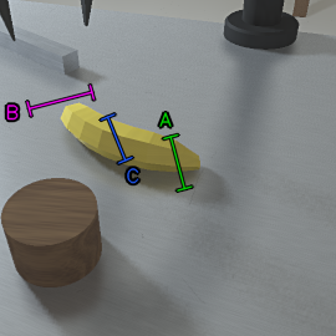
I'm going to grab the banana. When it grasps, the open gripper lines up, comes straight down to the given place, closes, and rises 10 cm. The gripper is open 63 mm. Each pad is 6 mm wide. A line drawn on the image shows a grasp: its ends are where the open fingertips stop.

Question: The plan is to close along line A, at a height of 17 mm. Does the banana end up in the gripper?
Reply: No.
